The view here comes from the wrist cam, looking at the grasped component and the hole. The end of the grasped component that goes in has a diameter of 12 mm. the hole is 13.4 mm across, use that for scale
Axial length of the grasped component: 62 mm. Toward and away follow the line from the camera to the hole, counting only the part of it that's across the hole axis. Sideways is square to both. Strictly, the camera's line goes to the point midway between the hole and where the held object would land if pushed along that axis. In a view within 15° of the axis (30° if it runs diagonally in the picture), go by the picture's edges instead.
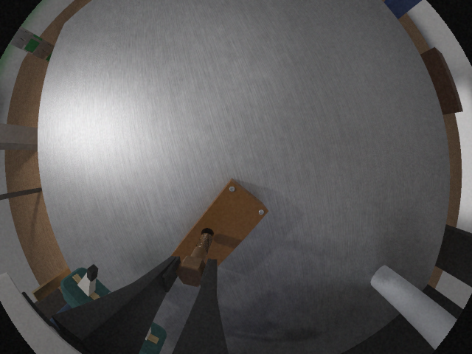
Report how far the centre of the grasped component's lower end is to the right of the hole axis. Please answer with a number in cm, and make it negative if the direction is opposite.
0.06
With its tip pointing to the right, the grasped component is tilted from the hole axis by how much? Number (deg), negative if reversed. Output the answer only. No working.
1
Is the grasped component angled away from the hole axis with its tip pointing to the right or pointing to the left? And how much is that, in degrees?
1° right
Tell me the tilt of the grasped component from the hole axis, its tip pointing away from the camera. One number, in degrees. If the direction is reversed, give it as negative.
-1
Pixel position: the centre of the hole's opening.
(207,233)
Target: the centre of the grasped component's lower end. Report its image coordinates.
(206,238)
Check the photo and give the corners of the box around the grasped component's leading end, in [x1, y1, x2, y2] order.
[200, 232, 212, 243]
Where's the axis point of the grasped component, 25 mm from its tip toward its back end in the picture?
(201,250)
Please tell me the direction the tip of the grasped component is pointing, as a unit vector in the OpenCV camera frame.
[0.02, -0.09, 1.00]
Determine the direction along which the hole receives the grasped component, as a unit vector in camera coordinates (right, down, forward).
[0.00, -0.09, 1.00]
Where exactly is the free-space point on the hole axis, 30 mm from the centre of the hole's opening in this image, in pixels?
(202,247)
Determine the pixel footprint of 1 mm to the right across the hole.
1.0
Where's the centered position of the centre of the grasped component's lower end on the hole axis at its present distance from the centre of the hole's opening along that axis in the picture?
(206,237)
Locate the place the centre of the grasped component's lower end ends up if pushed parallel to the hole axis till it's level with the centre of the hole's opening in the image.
(207,234)
